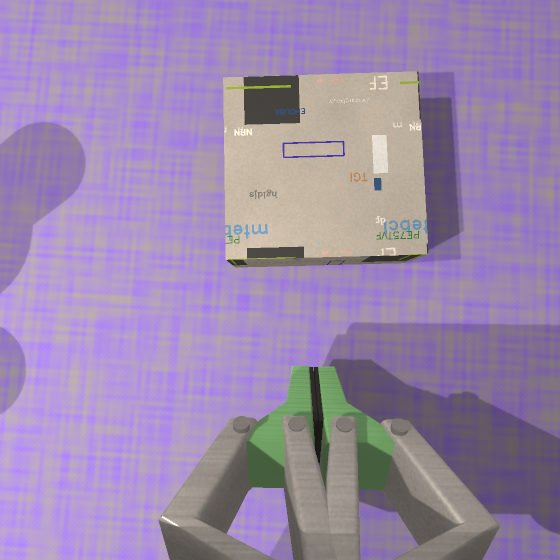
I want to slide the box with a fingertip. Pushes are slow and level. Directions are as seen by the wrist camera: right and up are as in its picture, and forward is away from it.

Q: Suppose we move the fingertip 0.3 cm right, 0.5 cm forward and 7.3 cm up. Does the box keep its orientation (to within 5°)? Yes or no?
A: Yes
